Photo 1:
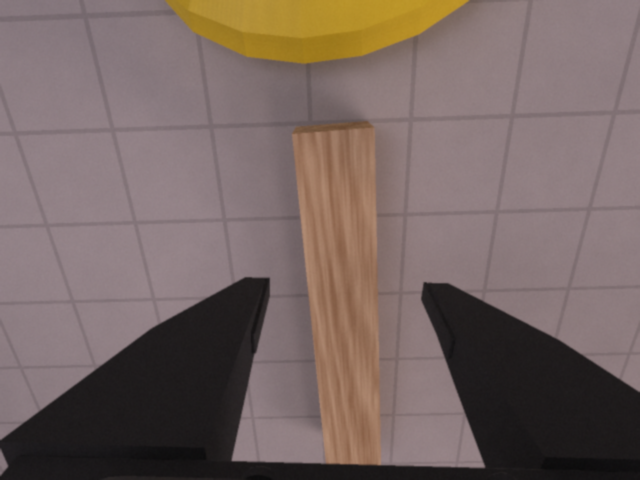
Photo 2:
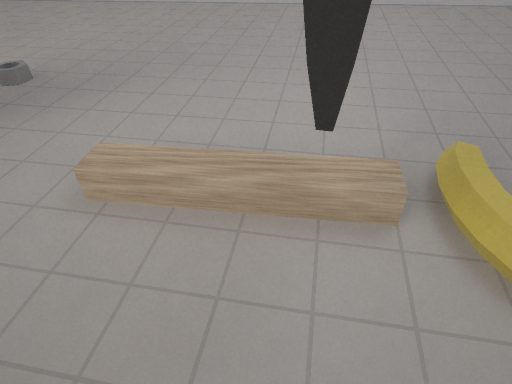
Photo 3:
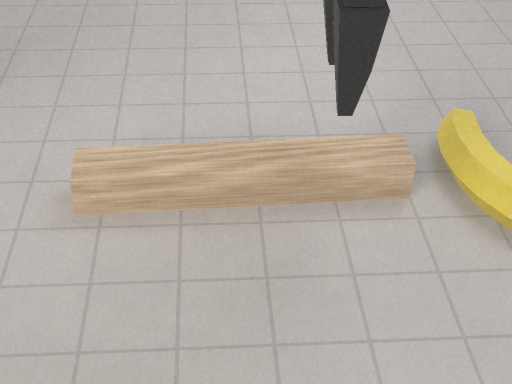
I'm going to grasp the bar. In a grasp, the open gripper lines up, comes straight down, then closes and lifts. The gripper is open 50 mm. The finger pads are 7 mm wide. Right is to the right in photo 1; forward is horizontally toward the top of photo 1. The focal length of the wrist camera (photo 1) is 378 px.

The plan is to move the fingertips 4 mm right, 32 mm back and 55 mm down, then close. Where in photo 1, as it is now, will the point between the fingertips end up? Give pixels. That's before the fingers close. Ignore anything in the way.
(345, 288)

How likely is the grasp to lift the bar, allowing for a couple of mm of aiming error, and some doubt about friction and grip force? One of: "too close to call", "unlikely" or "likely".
likely

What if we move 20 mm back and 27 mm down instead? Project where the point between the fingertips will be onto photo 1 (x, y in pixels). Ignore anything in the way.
(341, 297)

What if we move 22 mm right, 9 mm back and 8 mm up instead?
(414, 326)

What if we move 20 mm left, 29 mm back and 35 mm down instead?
(295, 304)

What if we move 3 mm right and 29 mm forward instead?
(357, 203)

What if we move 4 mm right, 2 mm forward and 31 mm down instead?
(351, 243)

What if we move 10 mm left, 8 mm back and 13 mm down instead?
(316, 288)
